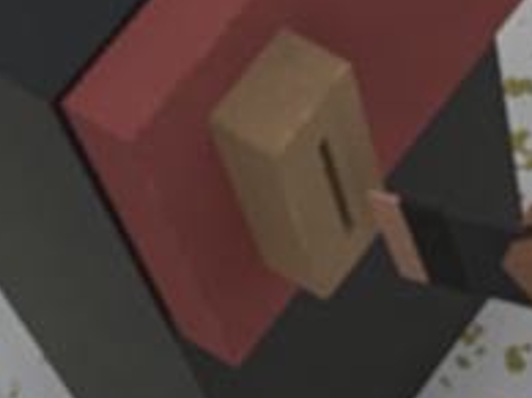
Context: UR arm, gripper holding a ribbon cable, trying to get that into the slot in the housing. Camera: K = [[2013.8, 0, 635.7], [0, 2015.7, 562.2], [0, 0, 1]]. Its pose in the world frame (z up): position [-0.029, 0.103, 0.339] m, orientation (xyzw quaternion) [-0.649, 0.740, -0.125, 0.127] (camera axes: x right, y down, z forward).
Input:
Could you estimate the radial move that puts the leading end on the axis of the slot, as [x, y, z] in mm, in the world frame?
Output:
[-0.1, 0.1, 5.7]

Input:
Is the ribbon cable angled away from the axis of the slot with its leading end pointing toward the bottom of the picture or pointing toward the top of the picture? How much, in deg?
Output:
Down, 14°

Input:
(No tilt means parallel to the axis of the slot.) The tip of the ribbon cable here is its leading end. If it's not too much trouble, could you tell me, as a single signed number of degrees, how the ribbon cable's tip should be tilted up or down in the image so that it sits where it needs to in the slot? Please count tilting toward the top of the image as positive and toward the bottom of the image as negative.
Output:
+14°

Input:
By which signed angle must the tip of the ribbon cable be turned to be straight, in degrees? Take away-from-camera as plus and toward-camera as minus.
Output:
+2°

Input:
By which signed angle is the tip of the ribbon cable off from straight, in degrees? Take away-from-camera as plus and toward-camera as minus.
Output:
-2°

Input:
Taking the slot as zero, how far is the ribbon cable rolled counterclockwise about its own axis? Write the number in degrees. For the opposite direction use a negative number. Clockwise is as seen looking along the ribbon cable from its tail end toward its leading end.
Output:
2

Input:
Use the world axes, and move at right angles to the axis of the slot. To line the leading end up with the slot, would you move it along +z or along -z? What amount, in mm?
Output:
+z, 5.7 mm

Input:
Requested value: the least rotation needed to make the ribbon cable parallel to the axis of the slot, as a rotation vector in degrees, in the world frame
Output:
[3, -2, -14]

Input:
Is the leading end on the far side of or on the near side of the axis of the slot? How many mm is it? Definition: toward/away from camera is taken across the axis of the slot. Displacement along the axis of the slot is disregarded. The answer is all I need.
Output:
Far side, 5.3 mm

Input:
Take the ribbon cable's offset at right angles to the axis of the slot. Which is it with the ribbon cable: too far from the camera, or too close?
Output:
Too far from the camera, 5.3 mm.

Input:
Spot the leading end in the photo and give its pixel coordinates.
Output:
[386, 234]

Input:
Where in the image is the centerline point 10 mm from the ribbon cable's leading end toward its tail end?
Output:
[458, 253]

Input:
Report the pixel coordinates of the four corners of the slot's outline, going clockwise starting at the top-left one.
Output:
[327, 136], [355, 227], [348, 237], [319, 146]

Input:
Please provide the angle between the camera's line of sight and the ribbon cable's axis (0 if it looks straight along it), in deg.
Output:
70°

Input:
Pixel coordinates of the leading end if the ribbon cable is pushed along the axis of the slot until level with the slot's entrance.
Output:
[345, 211]

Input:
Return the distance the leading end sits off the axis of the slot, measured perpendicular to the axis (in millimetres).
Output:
5.7 mm
